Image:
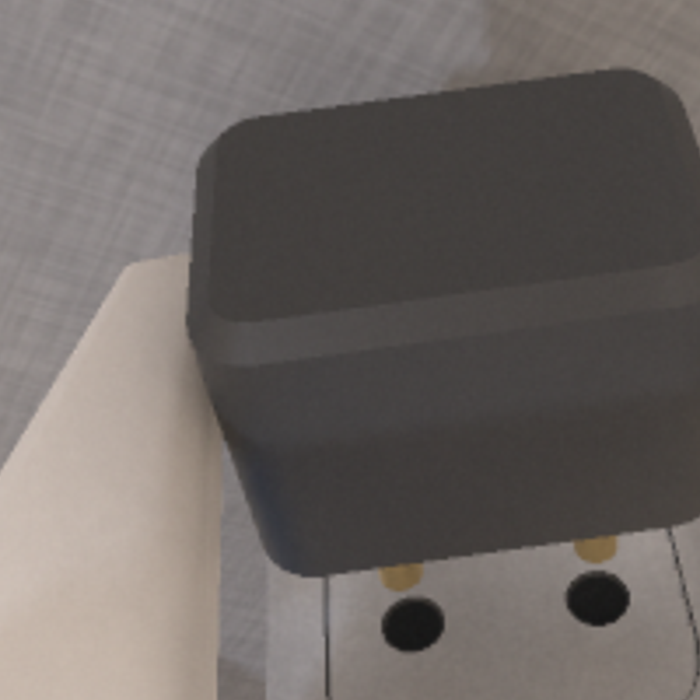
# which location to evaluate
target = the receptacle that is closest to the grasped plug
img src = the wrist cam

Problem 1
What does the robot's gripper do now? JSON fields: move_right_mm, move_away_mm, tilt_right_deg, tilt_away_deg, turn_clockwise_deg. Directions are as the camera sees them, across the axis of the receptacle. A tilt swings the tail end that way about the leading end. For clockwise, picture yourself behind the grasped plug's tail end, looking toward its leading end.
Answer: {"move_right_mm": 0.0, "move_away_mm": 0.1, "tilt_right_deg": 0, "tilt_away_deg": 0, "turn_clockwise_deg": 0}
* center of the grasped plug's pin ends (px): (499, 560)
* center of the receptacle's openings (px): (505, 610)
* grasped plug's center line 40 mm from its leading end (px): (458, 264)
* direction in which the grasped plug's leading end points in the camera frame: [0.09, 0.70, 0.71]
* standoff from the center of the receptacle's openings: 9.2 mm
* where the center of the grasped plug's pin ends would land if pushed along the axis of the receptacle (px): (506, 611)
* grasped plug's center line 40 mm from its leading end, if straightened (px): (458, 263)
